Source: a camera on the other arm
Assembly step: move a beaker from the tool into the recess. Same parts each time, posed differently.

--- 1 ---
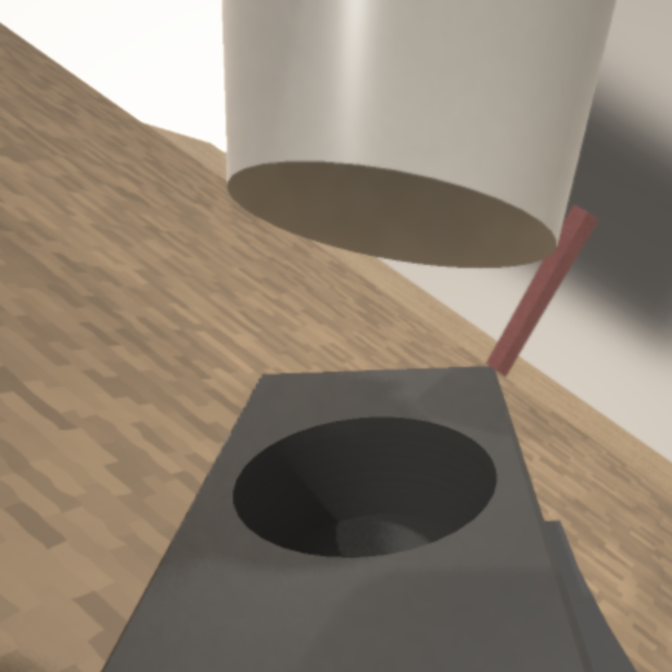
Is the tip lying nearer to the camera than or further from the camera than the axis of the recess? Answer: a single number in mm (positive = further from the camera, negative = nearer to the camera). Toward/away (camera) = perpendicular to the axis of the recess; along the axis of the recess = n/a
-3.6
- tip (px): (396, 228)
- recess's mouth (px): (366, 474)

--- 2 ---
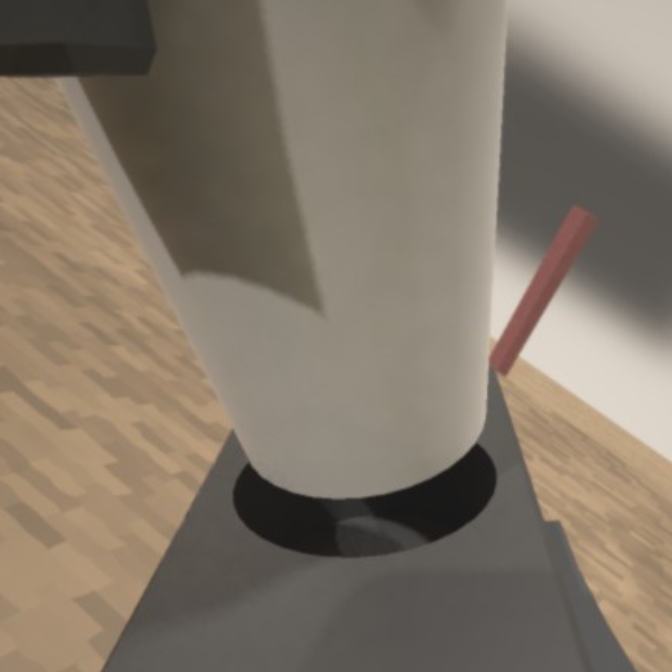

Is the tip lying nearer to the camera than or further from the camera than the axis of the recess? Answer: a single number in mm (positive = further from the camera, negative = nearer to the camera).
0.9
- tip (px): (365, 417)
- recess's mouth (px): (366, 474)

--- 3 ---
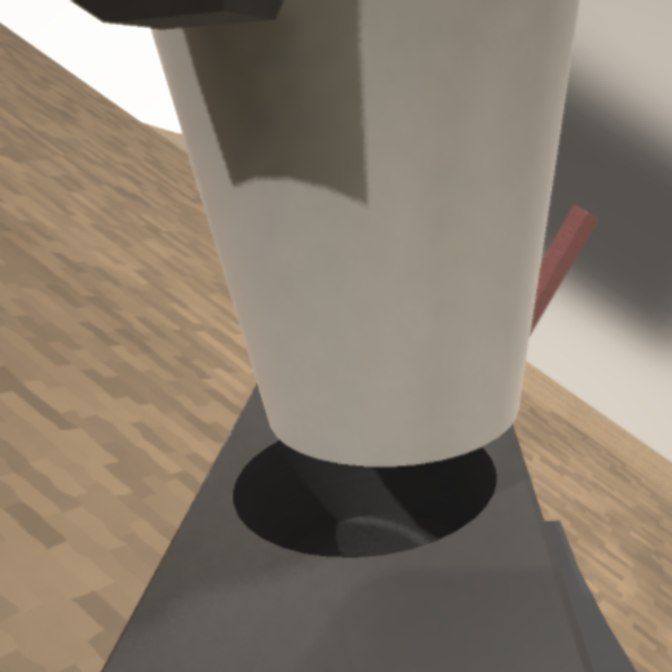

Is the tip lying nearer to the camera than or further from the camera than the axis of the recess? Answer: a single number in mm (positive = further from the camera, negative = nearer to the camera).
0.2
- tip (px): (394, 403)
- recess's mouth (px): (366, 474)

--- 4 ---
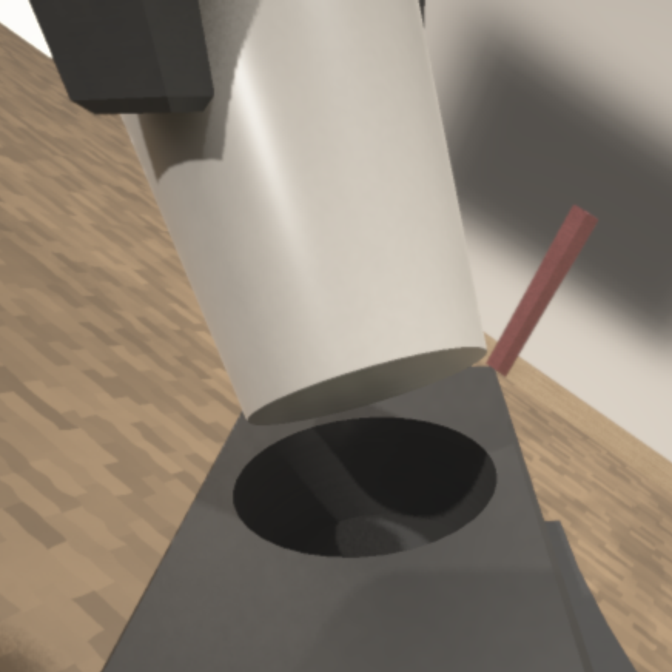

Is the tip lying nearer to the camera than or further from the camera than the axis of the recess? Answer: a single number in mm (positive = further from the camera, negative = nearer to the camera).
1.9
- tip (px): (369, 389)
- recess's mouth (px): (366, 474)

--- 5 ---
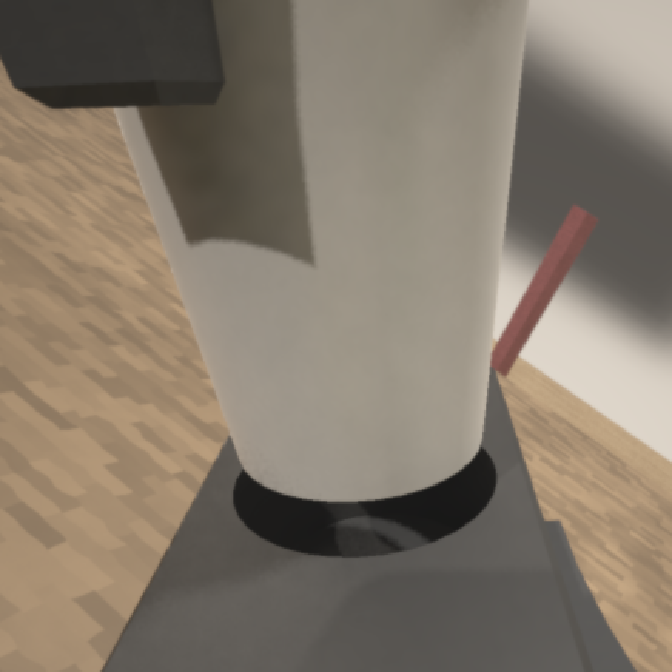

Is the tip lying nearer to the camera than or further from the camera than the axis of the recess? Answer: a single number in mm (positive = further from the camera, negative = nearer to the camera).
0.0
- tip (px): (361, 434)
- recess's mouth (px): (366, 474)

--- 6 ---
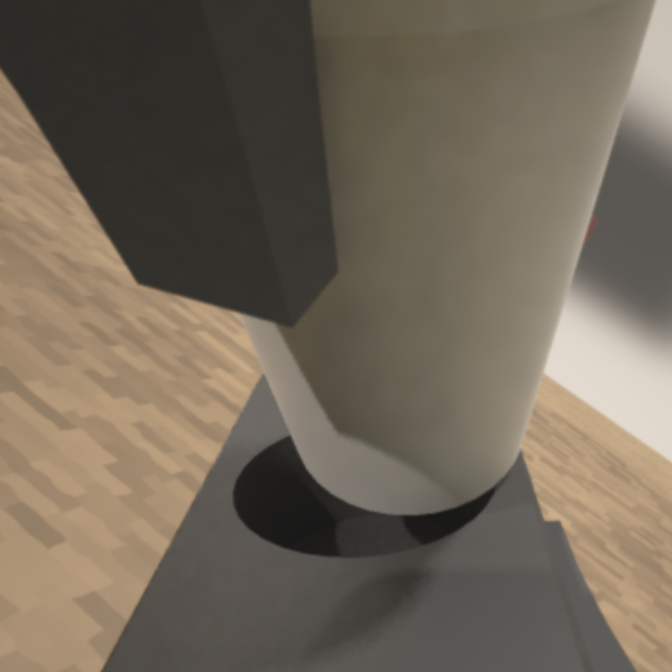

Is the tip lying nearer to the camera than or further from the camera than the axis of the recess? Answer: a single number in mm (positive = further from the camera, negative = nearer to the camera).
3.5
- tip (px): (409, 420)
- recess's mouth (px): (366, 474)

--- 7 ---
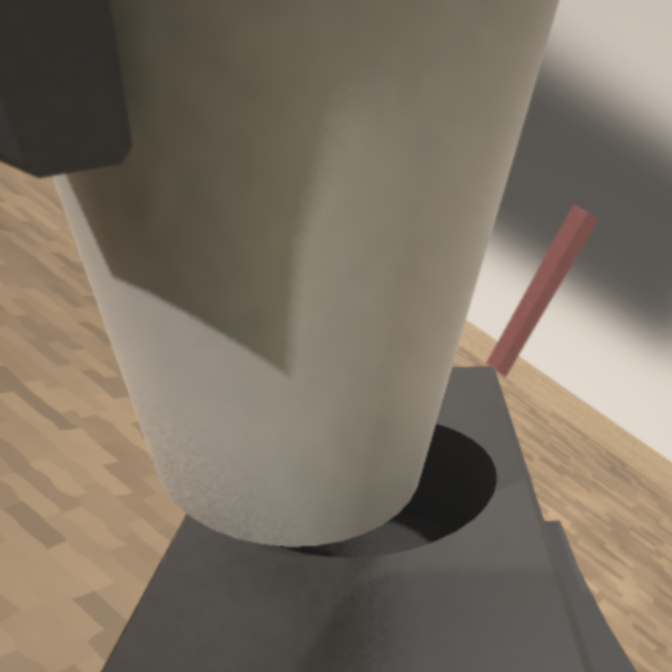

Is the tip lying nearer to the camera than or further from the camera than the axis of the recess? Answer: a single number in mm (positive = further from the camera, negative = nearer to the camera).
-3.0
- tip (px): (295, 451)
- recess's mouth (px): (366, 474)

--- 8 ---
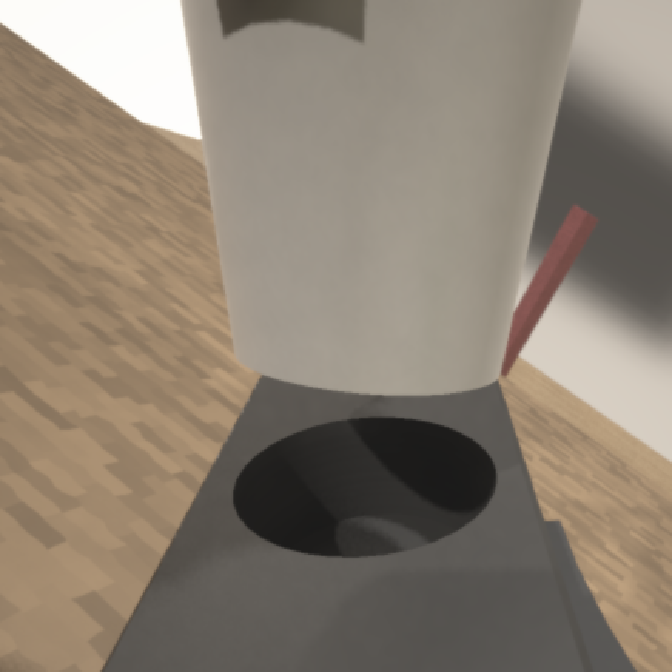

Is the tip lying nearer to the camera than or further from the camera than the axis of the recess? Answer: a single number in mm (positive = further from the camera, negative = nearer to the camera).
0.7
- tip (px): (371, 357)
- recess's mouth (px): (366, 474)
